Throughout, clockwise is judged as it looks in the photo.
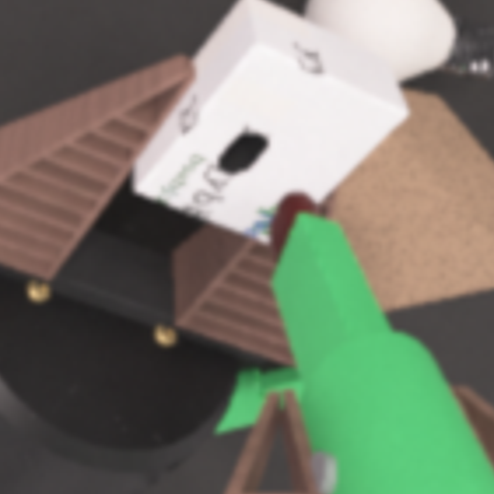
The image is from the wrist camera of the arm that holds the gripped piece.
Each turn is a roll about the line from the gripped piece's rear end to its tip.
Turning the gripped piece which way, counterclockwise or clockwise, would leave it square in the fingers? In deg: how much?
counterclockwise, 19°
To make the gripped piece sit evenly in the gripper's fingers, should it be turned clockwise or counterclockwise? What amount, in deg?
counterclockwise, 19°
